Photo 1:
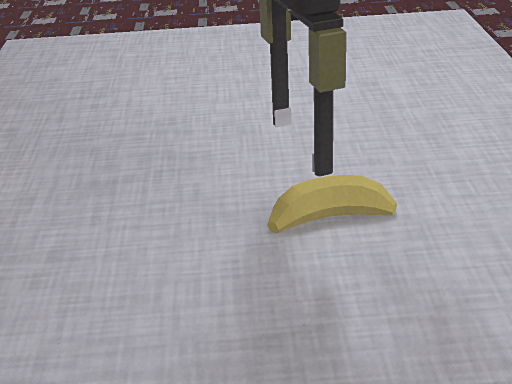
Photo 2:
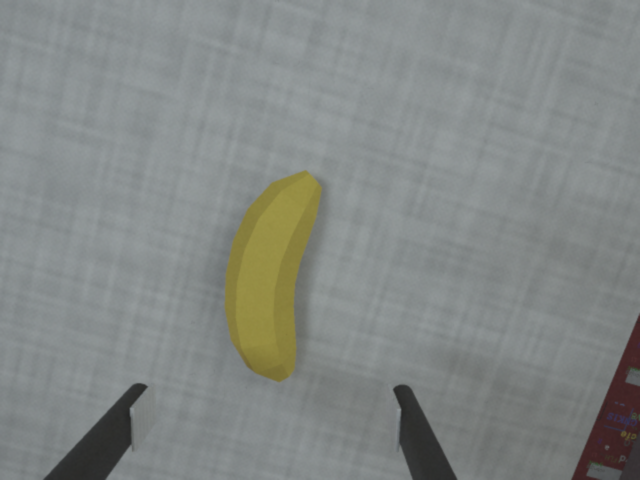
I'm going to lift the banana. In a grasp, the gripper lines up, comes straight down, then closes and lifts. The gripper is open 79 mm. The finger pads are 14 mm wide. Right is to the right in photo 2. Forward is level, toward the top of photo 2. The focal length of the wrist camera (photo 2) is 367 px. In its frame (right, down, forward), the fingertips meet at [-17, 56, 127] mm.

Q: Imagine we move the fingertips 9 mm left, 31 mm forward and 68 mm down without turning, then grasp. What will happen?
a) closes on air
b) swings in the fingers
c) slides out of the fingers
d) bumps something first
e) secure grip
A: e

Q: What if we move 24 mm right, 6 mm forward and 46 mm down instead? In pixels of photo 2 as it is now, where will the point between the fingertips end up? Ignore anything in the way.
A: [333, 334]

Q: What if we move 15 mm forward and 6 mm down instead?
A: [273, 353]
